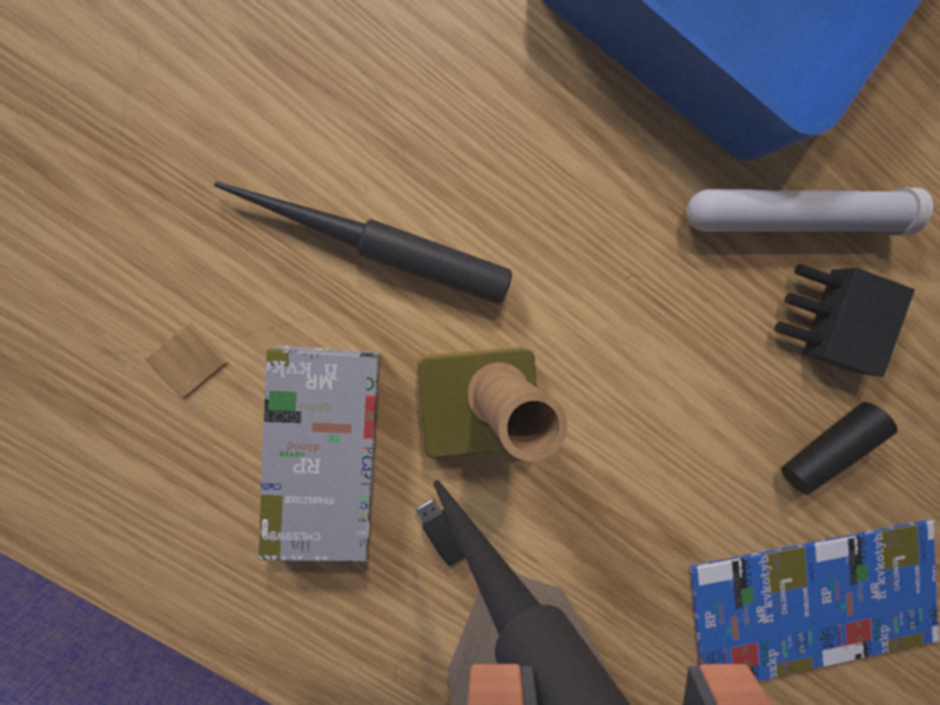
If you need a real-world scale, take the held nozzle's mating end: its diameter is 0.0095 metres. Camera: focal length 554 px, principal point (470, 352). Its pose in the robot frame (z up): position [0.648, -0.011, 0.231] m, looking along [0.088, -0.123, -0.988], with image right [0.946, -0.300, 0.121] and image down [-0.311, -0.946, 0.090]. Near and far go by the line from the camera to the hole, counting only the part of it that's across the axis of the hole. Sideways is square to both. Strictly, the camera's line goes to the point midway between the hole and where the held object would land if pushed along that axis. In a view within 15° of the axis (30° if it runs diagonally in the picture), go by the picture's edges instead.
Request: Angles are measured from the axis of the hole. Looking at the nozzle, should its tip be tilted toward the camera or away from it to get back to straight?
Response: away
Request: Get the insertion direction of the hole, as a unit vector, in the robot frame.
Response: [0.00, 0.00, -1.00]
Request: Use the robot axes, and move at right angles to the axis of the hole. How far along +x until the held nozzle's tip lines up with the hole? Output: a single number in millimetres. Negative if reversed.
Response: 29
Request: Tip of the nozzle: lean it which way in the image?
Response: Right
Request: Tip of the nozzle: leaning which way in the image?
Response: Left
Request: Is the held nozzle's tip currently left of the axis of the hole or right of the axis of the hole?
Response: left
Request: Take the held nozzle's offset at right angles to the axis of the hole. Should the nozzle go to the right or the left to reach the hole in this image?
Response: The right
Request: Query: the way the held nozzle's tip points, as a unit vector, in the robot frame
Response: [-0.17, 0.26, -0.95]
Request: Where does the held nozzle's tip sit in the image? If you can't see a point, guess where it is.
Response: (436, 483)
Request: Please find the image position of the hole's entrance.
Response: (533, 426)
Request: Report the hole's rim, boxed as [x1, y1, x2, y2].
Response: [506, 400, 559, 453]
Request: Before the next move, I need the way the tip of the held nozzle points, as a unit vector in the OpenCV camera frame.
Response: [-0.35, -0.28, 0.89]
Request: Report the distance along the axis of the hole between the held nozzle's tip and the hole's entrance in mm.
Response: 7 mm
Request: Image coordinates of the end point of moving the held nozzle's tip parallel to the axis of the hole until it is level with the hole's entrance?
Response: (435, 474)
